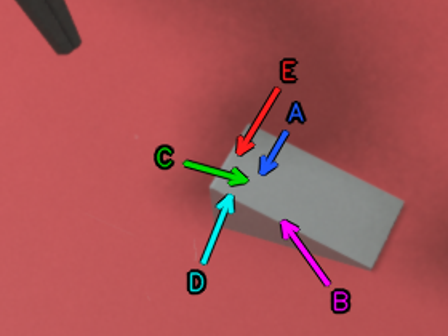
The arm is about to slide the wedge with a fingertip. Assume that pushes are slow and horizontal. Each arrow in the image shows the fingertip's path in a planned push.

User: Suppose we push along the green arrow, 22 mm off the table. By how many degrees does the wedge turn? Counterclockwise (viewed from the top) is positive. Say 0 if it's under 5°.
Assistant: 0
